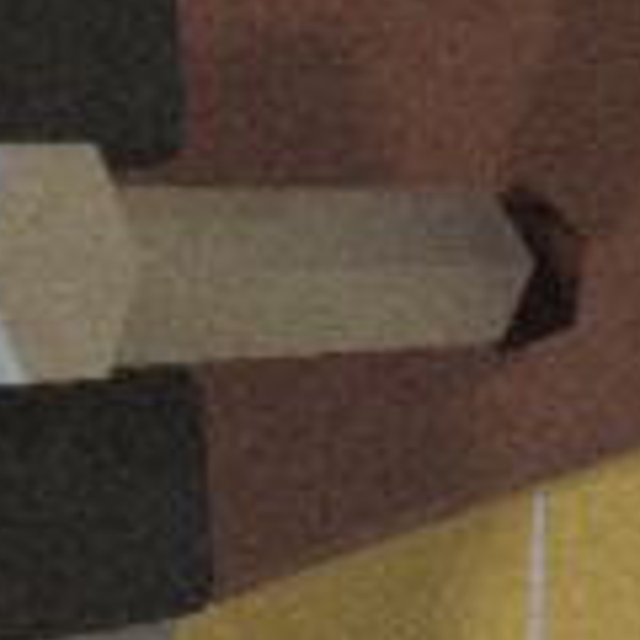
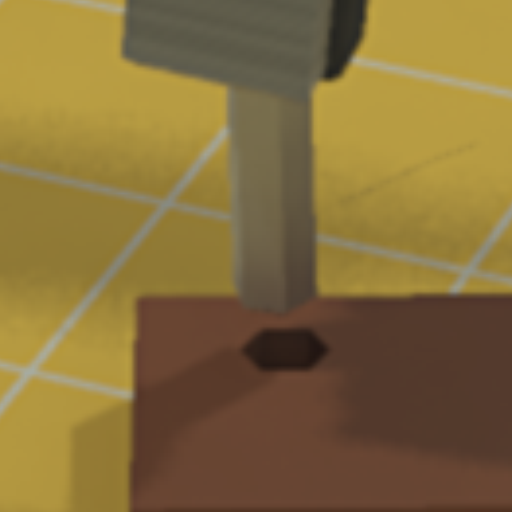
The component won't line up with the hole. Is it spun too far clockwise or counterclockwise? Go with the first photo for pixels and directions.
It's spun 17° too far clockwise.

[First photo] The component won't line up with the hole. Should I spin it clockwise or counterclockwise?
Spin it 17° counterclockwise.

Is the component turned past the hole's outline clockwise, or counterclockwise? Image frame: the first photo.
clockwise

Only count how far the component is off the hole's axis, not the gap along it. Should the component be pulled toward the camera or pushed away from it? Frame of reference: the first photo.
pushed
